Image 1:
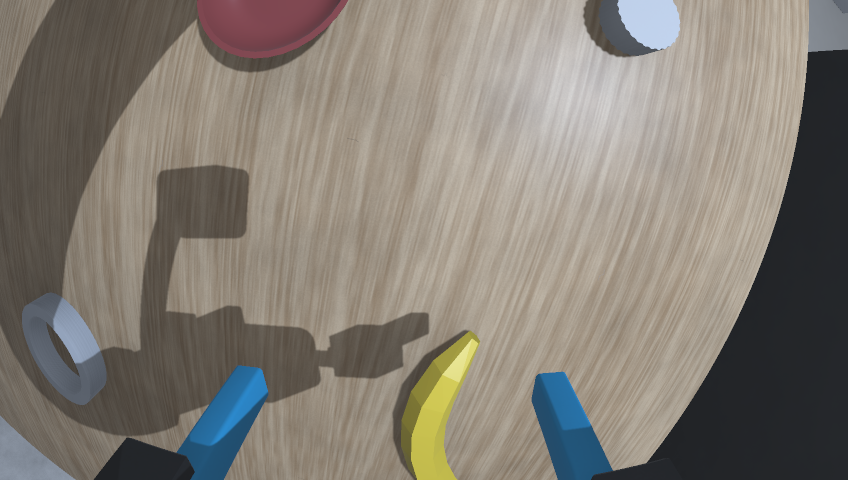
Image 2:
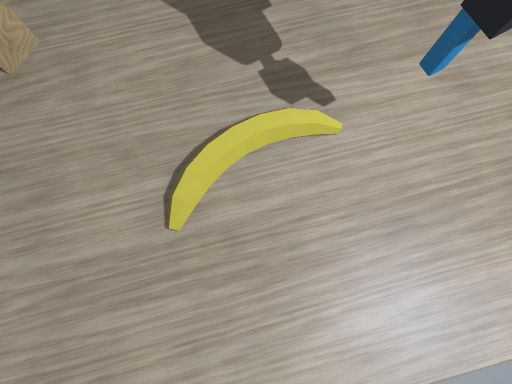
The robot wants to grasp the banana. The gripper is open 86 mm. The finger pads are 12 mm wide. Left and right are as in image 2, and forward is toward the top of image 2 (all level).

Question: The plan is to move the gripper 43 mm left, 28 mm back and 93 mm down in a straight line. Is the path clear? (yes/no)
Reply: no
